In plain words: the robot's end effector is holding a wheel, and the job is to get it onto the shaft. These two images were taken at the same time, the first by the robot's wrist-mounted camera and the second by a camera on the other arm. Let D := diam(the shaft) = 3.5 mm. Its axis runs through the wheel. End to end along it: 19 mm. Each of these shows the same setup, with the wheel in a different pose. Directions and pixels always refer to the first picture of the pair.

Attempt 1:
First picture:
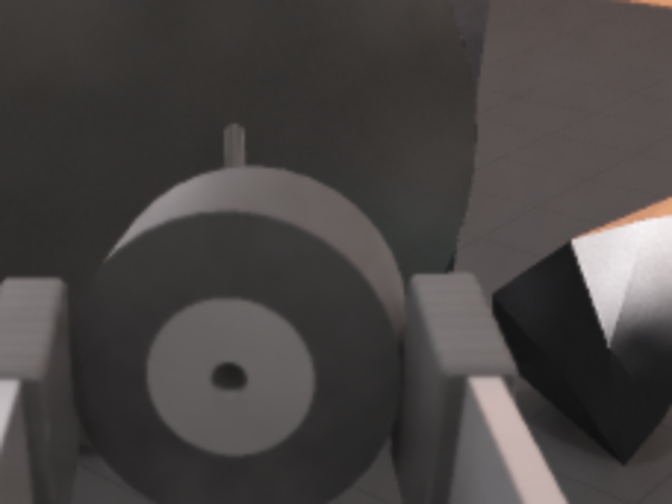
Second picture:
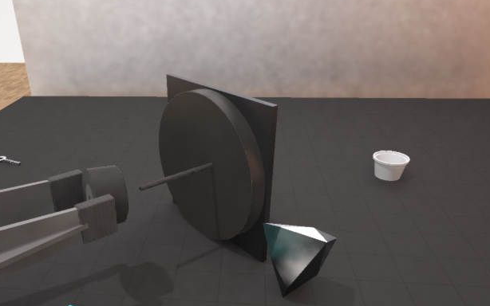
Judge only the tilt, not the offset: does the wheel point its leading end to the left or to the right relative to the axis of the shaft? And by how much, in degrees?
Right, 9°
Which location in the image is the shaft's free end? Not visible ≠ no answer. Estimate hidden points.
[243, 276]

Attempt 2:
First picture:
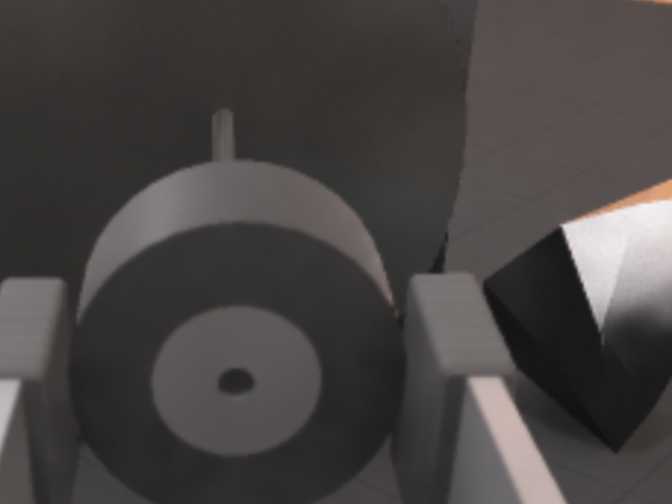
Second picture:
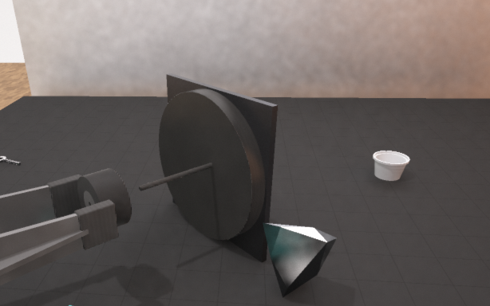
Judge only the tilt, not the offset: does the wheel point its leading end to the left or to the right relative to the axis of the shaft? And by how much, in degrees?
0°
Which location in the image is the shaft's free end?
[229, 255]

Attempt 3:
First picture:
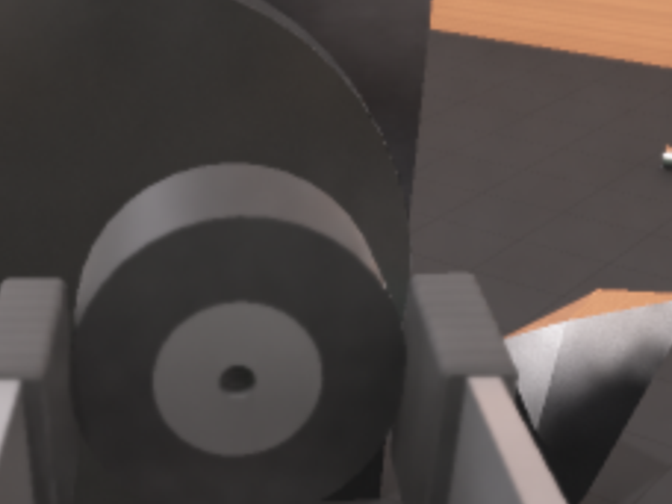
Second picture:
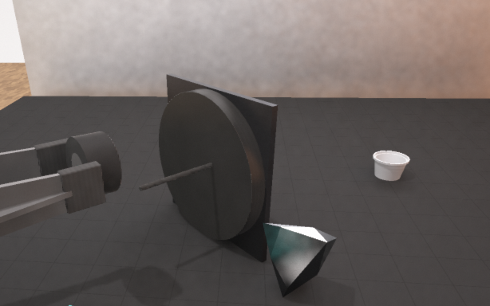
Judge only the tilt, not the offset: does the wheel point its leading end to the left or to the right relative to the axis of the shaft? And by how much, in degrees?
0°
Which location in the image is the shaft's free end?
[205, 409]
